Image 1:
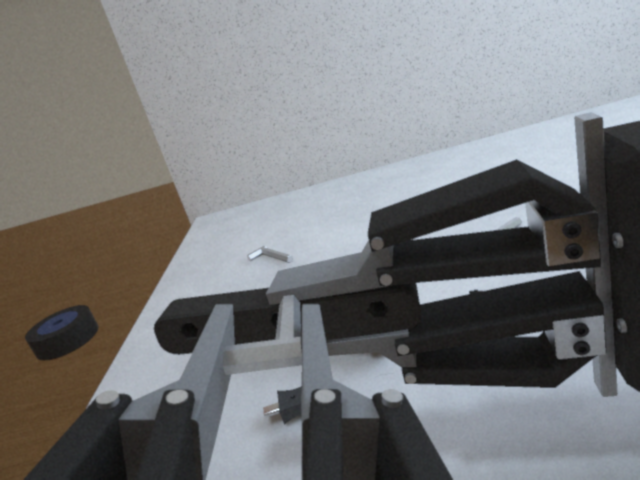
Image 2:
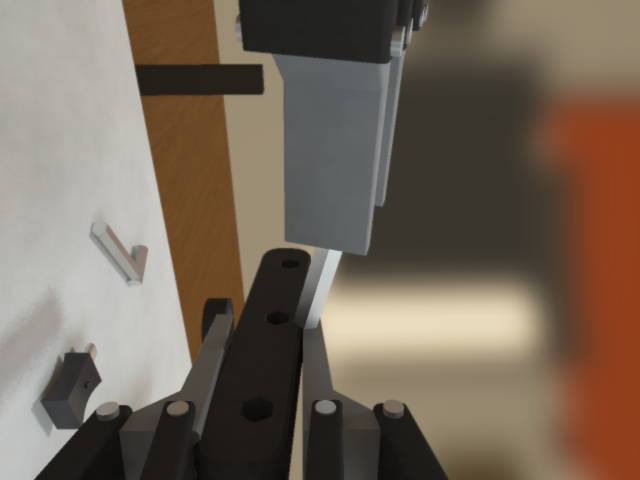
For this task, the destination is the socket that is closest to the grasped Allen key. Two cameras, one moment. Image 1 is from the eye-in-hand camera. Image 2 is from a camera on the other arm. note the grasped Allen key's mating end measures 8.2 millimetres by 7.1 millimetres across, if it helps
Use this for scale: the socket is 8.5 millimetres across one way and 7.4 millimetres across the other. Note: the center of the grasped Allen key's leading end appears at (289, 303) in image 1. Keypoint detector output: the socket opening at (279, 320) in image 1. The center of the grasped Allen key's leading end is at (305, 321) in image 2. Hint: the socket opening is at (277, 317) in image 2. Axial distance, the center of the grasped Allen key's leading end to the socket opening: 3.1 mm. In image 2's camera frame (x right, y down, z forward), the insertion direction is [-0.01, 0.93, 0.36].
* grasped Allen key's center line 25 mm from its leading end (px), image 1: (288, 323)
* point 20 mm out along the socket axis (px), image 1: (269, 350)
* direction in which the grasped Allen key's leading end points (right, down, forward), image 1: [-0.05, -0.13, 0.99]
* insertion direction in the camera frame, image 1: [0.11, -0.39, 0.91]
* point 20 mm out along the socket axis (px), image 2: (276, 259)
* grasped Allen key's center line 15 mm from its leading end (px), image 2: (317, 283)
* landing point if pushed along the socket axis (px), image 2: (305, 330)
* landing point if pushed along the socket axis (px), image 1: (291, 299)
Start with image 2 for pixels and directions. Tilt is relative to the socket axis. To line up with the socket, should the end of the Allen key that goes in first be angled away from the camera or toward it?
toward
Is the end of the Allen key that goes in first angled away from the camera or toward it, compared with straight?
away
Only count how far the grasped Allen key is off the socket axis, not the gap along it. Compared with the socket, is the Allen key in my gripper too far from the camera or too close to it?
It's too close to the camera.
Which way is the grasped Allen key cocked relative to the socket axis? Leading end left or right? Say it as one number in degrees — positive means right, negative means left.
-12.3
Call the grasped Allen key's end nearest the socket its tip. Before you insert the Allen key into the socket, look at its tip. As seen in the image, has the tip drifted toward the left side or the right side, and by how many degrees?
The left side, 12.3 degrees
